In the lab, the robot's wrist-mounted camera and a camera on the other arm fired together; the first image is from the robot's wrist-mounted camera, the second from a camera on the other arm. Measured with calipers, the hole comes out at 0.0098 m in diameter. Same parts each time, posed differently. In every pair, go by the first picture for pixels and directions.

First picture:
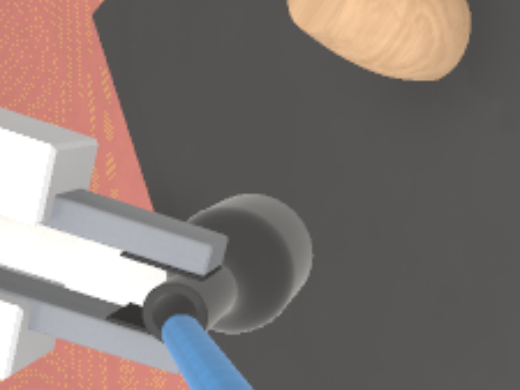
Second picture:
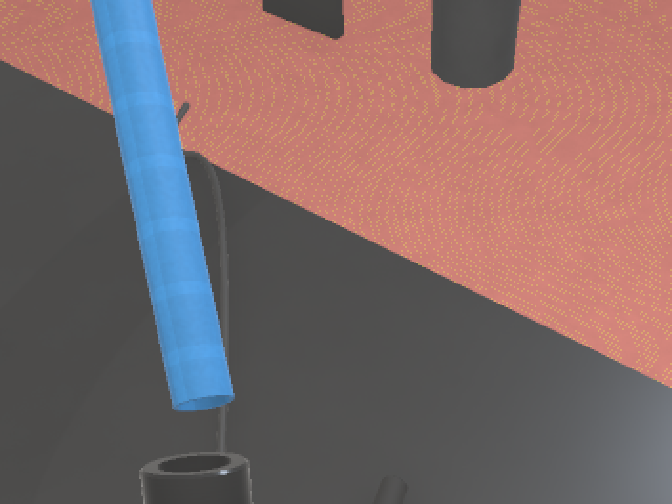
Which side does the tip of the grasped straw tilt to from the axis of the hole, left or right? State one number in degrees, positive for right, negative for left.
-20.6
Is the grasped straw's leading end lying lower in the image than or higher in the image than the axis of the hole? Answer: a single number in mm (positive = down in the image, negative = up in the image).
2.5
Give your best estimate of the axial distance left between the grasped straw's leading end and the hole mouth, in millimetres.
7.3 mm

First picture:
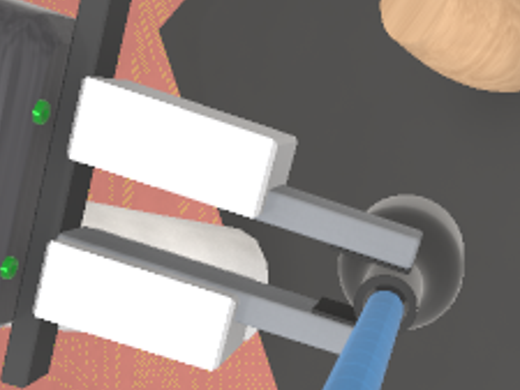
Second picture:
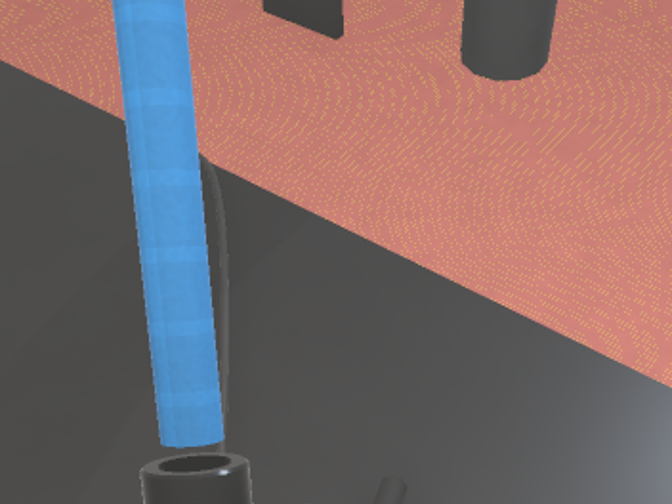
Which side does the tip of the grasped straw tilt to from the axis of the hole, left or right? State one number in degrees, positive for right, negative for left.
0.0
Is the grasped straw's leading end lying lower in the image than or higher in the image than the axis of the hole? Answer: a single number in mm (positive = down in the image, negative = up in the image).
0.0
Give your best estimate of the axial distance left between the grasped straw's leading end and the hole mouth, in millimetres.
3.1 mm

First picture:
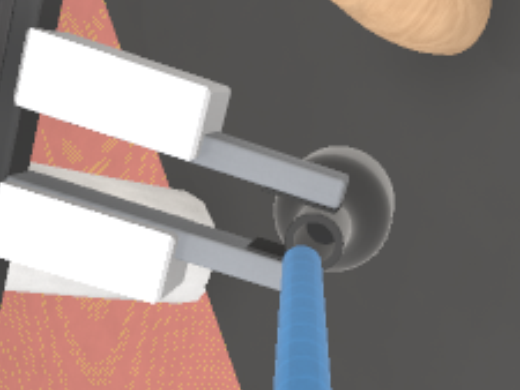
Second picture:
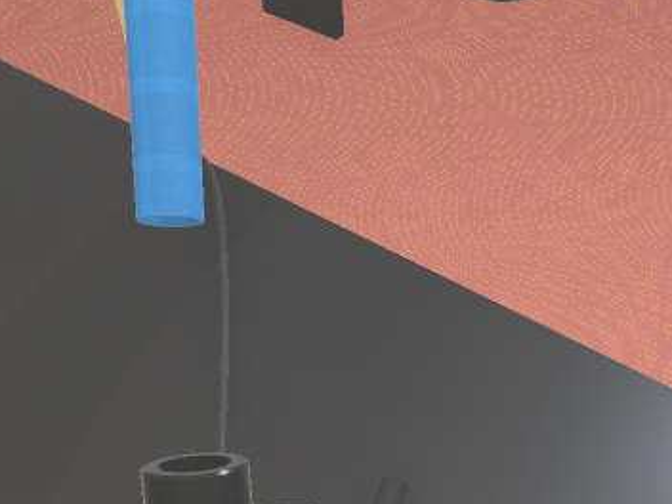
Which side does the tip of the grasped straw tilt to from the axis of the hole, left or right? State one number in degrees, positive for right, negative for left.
-5.8
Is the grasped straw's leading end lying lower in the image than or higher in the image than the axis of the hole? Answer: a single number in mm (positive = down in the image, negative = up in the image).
0.1
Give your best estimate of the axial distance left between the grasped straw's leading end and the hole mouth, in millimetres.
30.4 mm

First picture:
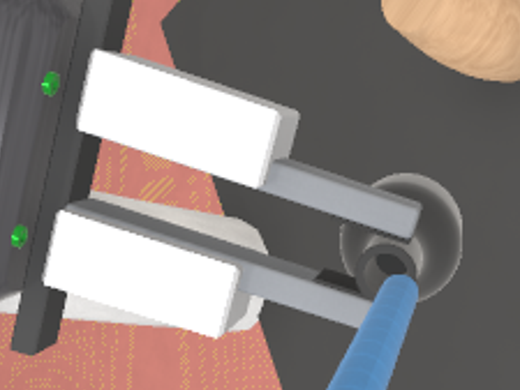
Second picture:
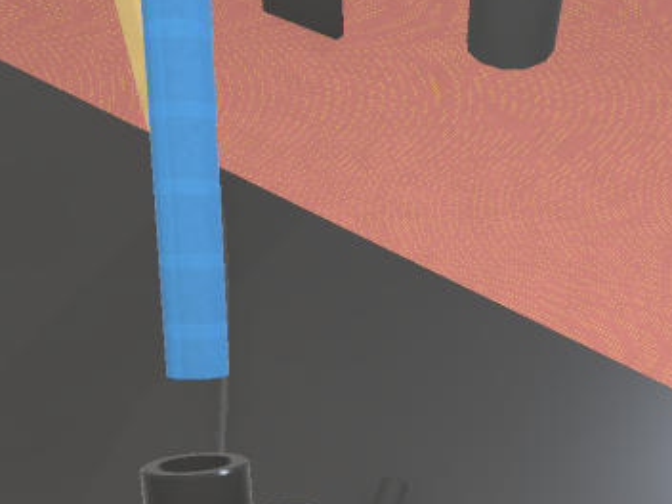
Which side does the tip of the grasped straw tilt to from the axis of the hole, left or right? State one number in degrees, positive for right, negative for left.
1.6
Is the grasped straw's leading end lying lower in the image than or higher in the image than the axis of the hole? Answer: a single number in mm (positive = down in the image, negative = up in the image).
2.2
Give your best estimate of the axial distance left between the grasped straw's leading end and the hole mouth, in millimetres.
11.1 mm
